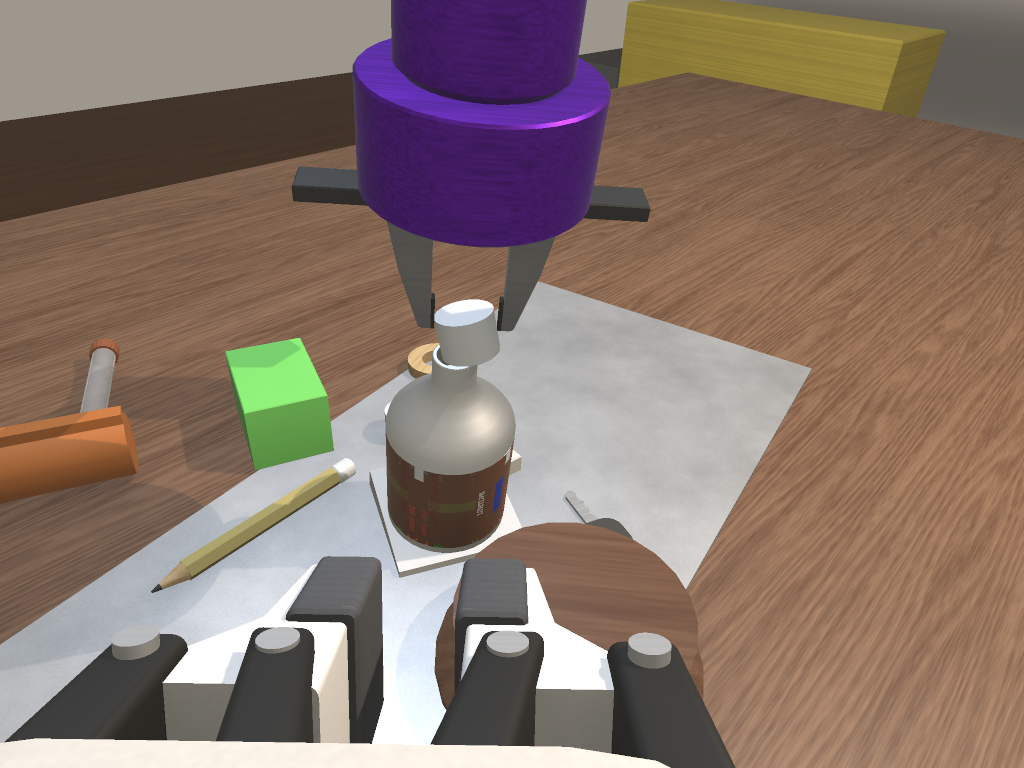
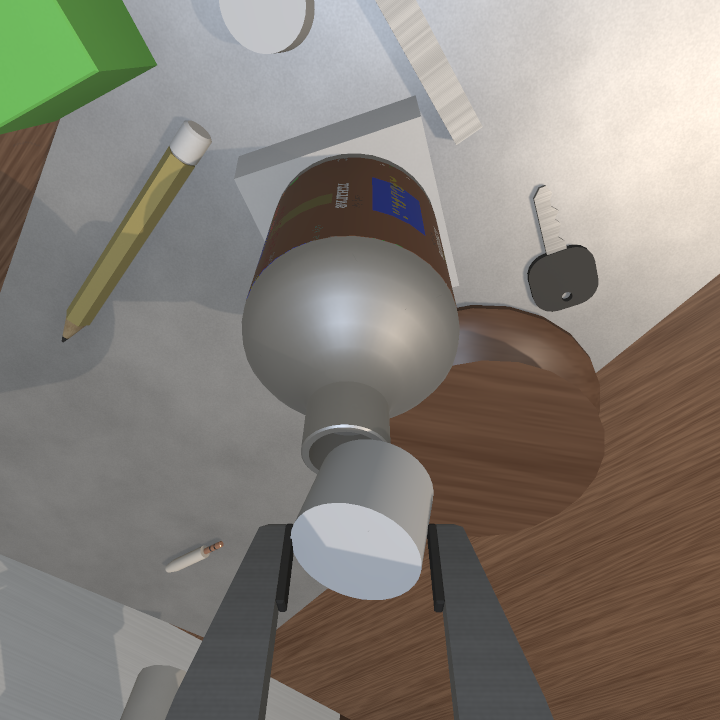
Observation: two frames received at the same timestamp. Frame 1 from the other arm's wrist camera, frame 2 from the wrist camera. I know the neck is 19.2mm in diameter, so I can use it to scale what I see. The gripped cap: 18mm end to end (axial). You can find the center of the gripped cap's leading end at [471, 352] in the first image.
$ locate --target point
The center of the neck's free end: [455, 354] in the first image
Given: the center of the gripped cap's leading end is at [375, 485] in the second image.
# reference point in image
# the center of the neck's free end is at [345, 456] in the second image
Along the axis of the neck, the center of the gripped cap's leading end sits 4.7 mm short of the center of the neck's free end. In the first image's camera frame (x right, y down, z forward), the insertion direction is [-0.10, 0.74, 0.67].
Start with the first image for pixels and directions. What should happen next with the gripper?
Tilt the gripped cap's back end 14 degrees right and 12 degrees toward the camera, pivoting on its leading end. Move the gripped cap 7 mm left and 3 mm away from the camera. Then push it straight on.
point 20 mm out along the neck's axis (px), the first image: [457, 316]
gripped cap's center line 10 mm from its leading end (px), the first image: [467, 330]
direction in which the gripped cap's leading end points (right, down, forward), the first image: [0.14, 0.85, 0.50]
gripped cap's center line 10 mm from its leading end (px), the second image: [364, 520]
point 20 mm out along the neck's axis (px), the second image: [342, 544]
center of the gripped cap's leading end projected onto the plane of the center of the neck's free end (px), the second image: [375, 466]
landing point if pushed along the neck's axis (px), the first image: [470, 361]
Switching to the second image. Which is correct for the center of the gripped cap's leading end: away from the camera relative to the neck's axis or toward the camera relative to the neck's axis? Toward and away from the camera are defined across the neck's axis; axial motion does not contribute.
away
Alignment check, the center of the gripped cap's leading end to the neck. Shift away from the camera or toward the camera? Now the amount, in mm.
4 mm toward
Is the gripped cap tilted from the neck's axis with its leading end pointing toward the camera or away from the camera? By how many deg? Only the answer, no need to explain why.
12 degrees away
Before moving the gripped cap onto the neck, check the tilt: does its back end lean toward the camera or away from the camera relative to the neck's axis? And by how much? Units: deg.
12 degrees toward
